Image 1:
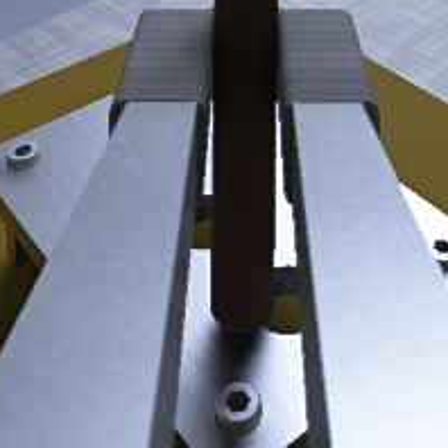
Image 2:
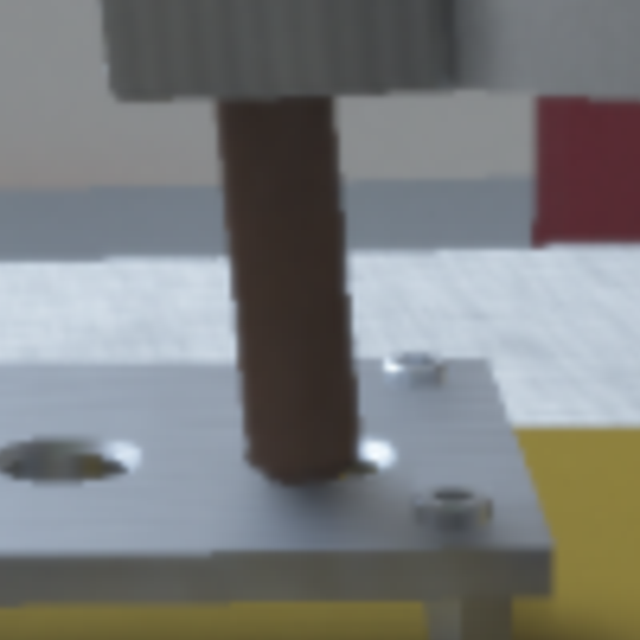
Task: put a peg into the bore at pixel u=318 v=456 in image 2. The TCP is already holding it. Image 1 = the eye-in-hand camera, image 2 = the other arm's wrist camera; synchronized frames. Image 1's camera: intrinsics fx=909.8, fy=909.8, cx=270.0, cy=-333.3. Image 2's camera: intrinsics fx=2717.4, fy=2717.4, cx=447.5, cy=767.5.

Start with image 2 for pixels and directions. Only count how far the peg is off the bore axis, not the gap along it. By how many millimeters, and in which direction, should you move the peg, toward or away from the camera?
5.8 mm away from the camera
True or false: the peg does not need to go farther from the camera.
False
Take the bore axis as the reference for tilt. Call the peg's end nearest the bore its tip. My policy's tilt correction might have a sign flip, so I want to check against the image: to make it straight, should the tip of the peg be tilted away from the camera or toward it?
The tip should be tilted away from the camera.
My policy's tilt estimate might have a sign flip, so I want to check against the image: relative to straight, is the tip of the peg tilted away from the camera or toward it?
The tip is tilted toward the camera.
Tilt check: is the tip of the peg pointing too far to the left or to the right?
right
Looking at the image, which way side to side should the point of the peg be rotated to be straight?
Left
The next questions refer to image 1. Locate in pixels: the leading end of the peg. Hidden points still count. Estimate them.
(242, 317)
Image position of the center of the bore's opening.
(288, 298)
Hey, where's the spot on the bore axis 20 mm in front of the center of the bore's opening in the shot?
(282, 134)
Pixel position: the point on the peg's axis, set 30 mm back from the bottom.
(245, 43)
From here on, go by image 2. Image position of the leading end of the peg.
(306, 477)
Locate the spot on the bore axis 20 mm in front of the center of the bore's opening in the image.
(317, 137)
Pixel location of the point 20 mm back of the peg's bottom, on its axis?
(278, 143)
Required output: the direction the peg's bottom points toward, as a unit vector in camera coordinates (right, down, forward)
[0.07, 0.95, 0.30]
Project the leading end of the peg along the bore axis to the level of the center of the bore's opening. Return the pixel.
(306, 484)
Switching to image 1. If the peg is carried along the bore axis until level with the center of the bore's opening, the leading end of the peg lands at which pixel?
(242, 321)
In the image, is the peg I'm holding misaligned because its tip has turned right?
No
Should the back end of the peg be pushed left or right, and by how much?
Left, 3°
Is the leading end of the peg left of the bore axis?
Yes
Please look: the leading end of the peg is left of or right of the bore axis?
Left
